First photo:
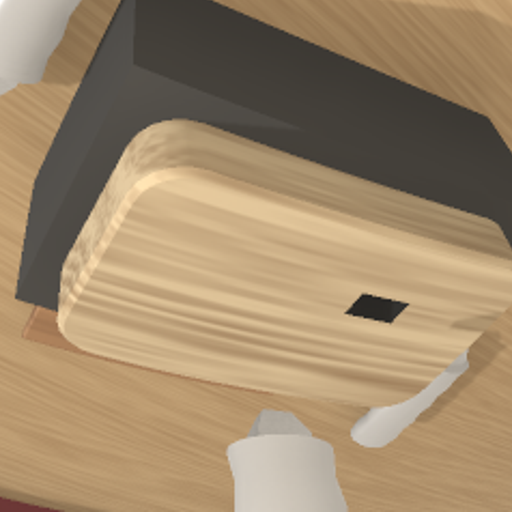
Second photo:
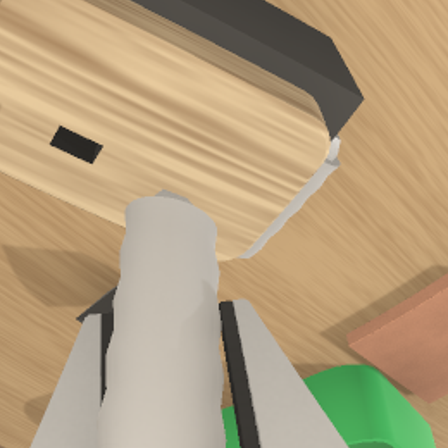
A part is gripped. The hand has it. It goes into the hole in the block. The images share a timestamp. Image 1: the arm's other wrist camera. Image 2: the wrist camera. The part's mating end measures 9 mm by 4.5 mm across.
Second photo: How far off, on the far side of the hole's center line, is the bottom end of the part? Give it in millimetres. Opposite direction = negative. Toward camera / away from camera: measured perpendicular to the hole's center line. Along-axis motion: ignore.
-4.3
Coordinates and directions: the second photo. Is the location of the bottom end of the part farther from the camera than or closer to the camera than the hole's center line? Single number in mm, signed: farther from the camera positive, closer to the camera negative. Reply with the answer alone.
-4.3
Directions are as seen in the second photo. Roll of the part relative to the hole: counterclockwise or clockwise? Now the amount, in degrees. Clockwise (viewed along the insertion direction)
Counterclockwise, 3°
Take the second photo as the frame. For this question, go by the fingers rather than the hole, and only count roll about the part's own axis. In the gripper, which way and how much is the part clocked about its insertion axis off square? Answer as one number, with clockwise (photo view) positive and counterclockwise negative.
30°
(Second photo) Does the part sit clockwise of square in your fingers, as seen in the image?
Yes
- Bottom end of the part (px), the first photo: [274, 414]
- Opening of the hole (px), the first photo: [377, 308]
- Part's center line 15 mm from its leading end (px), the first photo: [289, 498]
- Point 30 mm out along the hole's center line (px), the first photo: [425, 455]
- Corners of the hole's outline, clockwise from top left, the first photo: [362, 293], [409, 303], [390, 323], [344, 313]
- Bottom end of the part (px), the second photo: [172, 198]
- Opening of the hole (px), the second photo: [76, 145]
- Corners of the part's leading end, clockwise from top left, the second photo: [163, 188], [187, 198], [181, 206], [157, 198]
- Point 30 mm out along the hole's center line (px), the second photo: [49, 243]
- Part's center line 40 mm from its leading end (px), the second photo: [165, 386]
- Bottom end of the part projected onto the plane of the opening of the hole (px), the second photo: [173, 143]
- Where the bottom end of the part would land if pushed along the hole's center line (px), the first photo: [258, 327]
